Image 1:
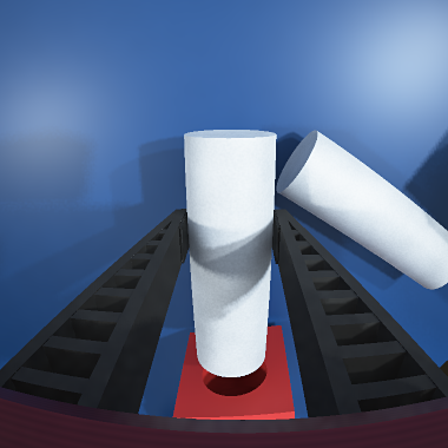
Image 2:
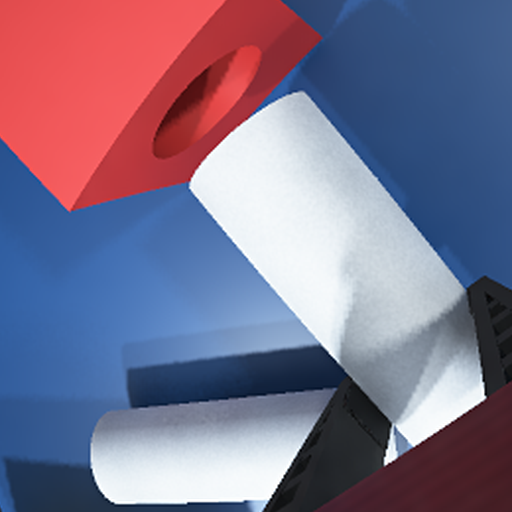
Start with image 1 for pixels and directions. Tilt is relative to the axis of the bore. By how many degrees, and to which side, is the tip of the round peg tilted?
7° to the left

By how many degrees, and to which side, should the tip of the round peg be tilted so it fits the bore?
7° to the right

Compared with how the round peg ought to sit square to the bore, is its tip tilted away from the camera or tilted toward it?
Away from the camera

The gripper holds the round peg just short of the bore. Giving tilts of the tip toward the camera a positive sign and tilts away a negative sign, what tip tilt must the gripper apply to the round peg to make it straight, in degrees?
+2°

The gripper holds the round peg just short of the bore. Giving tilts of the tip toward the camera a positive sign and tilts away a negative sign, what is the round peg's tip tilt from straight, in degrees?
-2°
